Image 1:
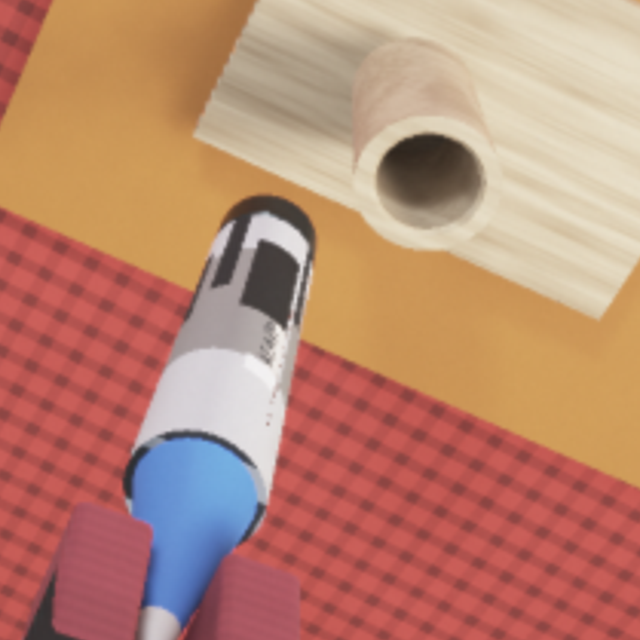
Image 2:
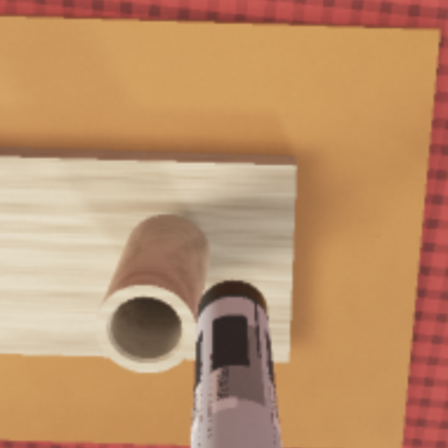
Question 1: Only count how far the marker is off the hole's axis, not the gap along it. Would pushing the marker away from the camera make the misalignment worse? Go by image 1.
Yes

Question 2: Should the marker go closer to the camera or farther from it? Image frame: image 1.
Closer

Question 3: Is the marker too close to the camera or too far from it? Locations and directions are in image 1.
Too far

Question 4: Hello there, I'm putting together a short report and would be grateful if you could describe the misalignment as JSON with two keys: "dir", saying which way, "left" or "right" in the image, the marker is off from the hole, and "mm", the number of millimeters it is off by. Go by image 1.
{"dir": "left", "mm": 27}

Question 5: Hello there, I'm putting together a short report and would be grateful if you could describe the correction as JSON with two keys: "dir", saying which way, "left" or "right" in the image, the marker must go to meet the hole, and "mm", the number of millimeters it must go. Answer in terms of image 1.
{"dir": "right", "mm": 27}

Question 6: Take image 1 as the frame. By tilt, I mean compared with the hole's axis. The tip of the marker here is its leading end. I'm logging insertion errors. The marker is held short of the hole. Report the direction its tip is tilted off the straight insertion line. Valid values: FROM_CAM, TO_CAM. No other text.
FROM_CAM

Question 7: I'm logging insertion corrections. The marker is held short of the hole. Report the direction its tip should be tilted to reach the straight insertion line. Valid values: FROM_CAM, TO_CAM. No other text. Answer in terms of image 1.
TO_CAM

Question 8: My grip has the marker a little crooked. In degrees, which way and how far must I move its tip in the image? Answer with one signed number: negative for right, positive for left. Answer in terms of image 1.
4°

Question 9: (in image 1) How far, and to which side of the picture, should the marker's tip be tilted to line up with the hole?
4° to the left

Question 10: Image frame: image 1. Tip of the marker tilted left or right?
Right
